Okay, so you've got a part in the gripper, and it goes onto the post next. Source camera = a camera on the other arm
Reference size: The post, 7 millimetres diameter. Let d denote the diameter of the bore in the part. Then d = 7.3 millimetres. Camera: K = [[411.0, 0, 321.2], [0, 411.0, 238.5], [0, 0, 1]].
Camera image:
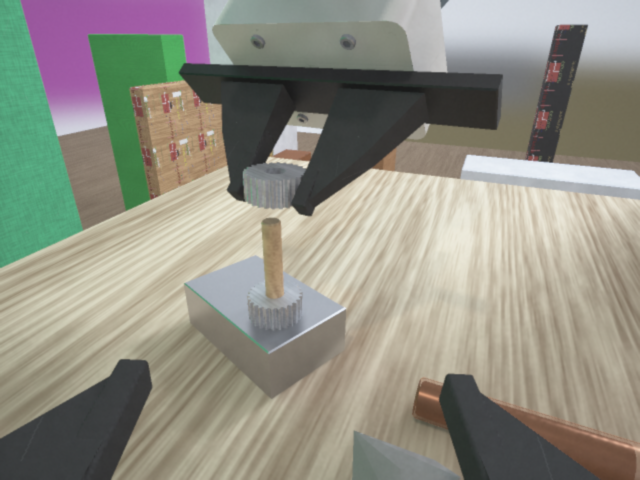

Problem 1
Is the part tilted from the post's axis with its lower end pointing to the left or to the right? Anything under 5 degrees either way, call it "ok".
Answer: ok
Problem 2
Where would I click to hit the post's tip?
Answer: (271, 220)
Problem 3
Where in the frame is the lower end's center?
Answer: (276, 197)
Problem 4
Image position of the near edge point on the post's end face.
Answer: (271, 224)
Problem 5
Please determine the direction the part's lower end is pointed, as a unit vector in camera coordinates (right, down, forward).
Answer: [-0.02, 0.90, 0.44]
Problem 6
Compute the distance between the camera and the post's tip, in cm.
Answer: 14.6 cm
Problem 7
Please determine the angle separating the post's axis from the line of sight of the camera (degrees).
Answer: 67 degrees
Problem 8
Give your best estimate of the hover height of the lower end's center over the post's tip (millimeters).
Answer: 9.1 mm
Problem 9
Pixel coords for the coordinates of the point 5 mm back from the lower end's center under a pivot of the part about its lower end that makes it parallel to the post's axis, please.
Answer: (275, 183)
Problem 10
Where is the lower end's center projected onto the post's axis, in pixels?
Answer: (269, 196)
